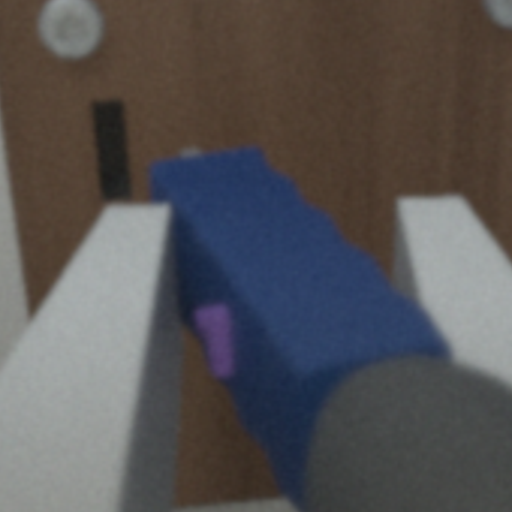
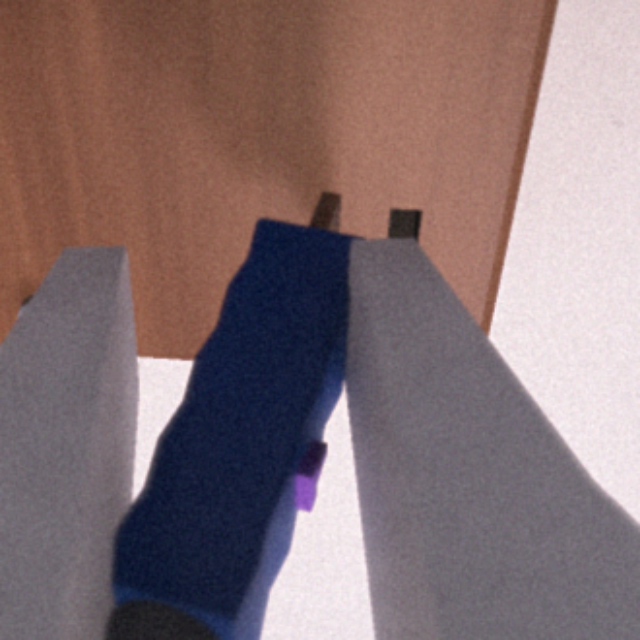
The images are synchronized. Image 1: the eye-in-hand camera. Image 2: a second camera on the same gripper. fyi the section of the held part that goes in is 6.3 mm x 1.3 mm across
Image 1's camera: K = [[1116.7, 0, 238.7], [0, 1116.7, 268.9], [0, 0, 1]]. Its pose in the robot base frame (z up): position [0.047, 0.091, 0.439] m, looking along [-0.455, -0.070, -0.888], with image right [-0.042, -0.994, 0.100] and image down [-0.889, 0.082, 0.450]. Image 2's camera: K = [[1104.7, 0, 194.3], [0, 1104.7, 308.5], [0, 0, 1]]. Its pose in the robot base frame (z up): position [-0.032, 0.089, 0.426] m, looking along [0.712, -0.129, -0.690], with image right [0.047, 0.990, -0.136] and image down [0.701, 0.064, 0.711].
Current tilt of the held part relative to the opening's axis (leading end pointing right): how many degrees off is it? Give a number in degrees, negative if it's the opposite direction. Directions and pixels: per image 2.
12

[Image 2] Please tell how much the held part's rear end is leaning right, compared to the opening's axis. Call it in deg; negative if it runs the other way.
-12

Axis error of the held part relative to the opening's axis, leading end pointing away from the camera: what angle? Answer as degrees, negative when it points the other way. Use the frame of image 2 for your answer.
-1

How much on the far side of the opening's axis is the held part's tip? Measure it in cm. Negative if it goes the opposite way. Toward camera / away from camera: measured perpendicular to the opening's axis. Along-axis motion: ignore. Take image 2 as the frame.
-0.30

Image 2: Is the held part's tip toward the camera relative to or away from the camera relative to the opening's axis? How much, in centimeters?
toward, 0.30 cm

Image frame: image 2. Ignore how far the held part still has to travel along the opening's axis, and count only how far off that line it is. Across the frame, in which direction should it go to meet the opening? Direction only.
right

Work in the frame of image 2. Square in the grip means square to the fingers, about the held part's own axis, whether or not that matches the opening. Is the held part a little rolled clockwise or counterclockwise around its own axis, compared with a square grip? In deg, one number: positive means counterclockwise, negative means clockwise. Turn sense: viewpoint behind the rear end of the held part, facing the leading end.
0

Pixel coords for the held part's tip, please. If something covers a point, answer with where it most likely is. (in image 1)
(189, 192)

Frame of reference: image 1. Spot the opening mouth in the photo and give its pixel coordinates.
(112, 151)

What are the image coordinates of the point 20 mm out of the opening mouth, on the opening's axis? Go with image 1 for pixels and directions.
(111, 291)

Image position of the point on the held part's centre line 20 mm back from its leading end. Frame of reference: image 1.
(290, 322)

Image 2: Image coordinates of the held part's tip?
(331, 225)

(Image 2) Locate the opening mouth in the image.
(401, 248)

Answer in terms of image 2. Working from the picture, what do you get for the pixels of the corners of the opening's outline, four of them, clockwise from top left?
(390, 208), (422, 210), (412, 286), (382, 284)

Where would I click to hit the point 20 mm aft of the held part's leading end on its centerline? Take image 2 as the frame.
(239, 460)

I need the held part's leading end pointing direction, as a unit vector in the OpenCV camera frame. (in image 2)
[0.33, -0.70, 0.63]

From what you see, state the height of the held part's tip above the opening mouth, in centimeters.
0.13 cm

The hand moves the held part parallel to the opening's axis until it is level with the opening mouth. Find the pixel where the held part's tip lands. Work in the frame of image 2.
(332, 213)

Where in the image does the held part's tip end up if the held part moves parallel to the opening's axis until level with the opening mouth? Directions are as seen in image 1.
(188, 185)

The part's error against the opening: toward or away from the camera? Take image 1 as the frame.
Away
